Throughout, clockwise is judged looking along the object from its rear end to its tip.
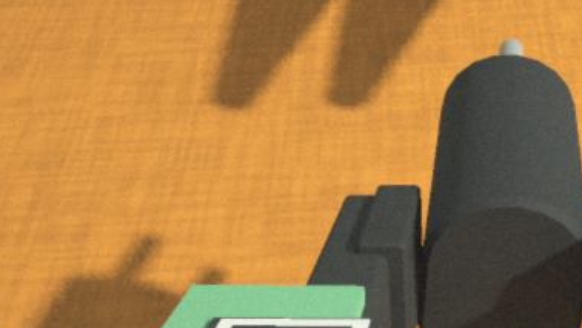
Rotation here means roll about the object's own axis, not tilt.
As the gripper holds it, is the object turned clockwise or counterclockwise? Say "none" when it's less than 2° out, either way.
clockwise
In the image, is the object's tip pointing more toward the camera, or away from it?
away
